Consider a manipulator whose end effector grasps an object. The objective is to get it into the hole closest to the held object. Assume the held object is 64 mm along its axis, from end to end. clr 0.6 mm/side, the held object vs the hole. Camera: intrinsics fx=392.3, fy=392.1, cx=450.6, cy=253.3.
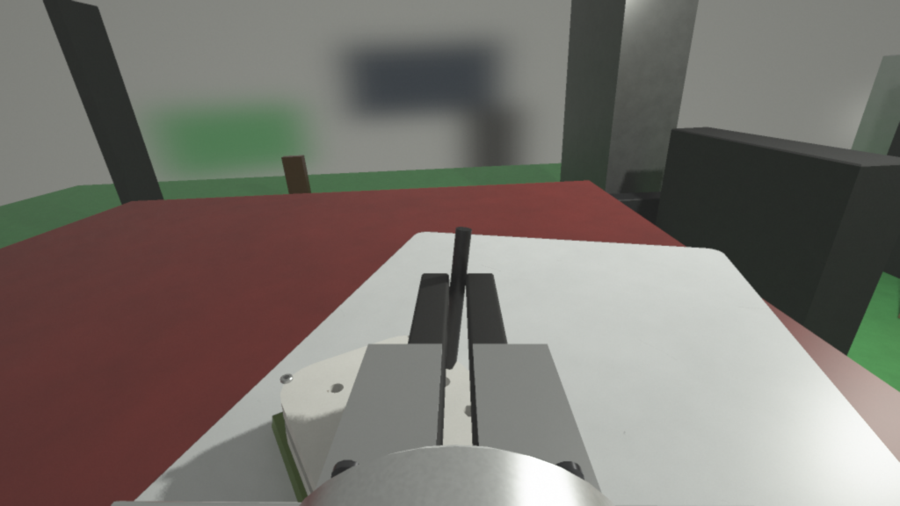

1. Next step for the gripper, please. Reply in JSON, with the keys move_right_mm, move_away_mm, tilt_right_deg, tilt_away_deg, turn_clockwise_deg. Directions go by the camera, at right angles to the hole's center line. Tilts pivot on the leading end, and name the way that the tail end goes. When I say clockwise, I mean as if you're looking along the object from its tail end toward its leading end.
{"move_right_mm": -3.1, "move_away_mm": -1.0, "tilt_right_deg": -4, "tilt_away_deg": -3, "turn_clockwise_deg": 0}
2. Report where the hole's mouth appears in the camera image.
(441, 381)
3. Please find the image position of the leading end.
(449, 367)
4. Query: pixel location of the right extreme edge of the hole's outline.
(450, 381)
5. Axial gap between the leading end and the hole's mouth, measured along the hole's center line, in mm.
7.1 mm
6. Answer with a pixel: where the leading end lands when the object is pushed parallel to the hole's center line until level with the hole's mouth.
(448, 380)
